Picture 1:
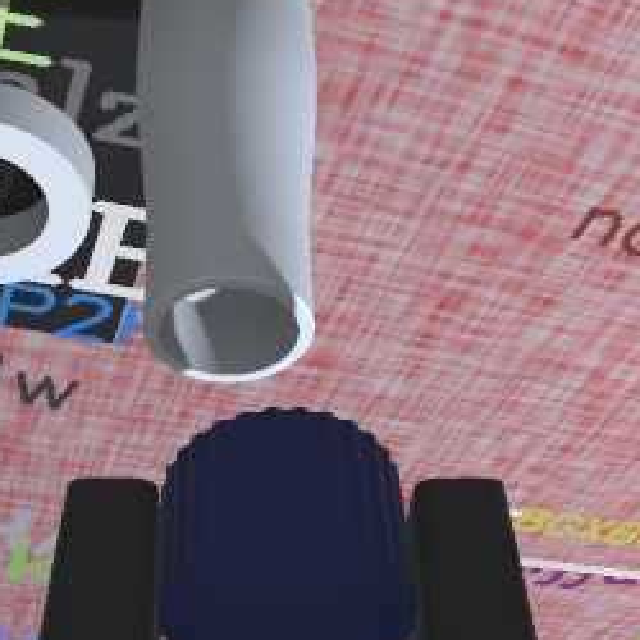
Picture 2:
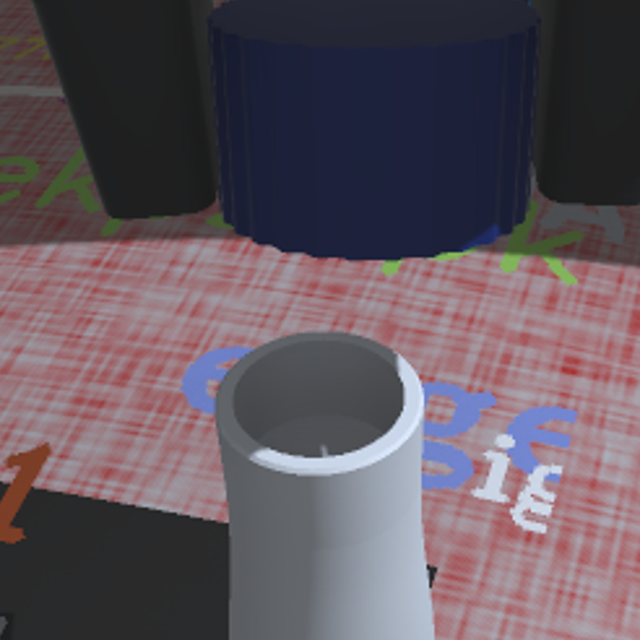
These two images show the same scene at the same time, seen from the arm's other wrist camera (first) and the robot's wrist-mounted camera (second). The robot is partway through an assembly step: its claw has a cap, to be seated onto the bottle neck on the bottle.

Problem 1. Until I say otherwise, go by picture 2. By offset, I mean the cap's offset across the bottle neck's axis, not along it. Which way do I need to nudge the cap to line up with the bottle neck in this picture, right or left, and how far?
Left, 5.2 mm
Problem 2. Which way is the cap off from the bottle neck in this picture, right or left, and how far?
Right, 5.2 mm
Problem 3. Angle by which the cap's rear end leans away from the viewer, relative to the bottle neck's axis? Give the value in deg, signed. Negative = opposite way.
+13
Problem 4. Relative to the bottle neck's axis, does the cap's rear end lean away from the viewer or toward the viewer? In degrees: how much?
Away, 13 degrees
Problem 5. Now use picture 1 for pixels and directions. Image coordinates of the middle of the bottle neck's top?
(228, 333)
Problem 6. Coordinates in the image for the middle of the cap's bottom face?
(281, 496)
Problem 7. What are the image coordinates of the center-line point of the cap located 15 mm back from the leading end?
(287, 609)
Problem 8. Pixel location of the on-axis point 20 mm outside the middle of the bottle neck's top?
(230, 484)
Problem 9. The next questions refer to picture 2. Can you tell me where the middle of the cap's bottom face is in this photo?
(374, 200)
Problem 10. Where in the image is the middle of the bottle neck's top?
(318, 396)
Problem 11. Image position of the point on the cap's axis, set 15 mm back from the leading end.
(374, 24)
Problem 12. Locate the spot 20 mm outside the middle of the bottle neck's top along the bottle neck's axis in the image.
(309, 224)
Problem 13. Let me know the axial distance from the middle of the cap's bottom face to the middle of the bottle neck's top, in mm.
21.9 mm
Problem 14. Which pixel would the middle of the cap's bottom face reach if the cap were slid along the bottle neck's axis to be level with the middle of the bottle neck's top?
(375, 390)
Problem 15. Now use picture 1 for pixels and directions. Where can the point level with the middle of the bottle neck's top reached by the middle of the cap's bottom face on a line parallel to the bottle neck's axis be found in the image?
(274, 330)
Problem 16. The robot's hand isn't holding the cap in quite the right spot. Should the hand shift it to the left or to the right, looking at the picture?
It should shift it to the left.
